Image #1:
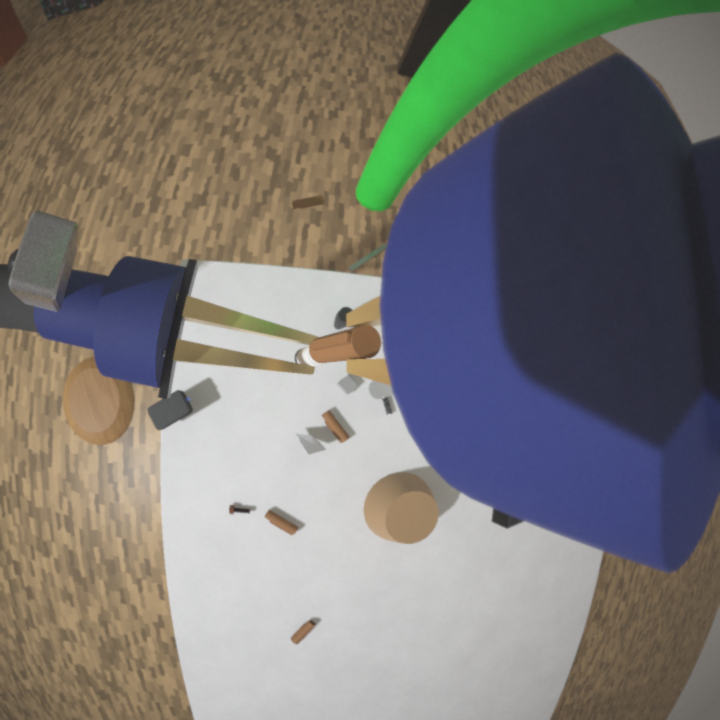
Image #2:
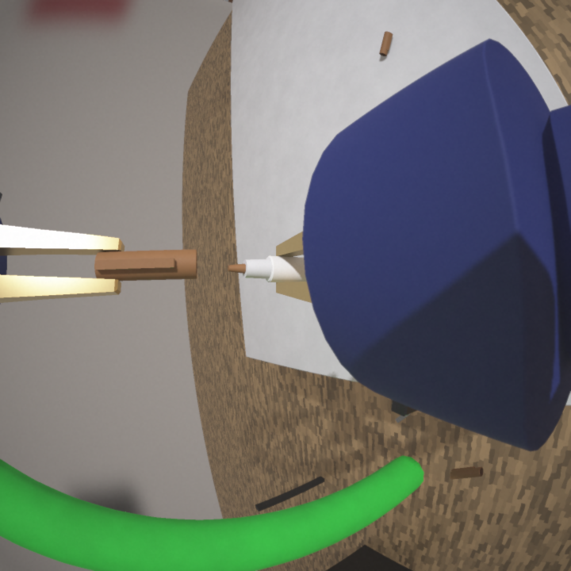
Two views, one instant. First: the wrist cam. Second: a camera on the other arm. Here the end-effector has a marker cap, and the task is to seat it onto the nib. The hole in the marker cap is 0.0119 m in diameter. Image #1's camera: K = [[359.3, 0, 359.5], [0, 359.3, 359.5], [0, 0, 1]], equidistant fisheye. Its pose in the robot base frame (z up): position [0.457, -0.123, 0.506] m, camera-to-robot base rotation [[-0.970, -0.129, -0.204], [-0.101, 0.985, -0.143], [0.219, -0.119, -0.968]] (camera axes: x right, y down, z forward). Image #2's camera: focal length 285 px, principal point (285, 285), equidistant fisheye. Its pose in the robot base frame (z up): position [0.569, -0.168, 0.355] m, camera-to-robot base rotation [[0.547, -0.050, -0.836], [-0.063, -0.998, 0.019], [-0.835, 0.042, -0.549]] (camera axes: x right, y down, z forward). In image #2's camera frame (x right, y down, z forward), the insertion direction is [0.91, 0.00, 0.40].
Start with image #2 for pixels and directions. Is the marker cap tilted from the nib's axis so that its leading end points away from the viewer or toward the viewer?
toward
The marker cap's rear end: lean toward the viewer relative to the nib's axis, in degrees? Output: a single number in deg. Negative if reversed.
-7
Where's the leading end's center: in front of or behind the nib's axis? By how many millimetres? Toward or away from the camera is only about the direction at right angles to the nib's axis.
in front, 7.7 mm
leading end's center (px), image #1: (321, 350)
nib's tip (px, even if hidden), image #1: (326, 352)
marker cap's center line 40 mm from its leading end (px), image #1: (357, 343)
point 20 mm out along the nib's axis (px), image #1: (336, 350)
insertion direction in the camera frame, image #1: [-0.37, 0.05, 0.93]
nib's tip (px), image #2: (228, 268)
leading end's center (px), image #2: (196, 264)
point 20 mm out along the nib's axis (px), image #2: (189, 267)
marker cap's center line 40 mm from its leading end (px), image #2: (115, 266)
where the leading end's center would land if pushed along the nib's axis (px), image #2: (231, 264)
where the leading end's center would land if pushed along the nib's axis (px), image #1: (313, 352)
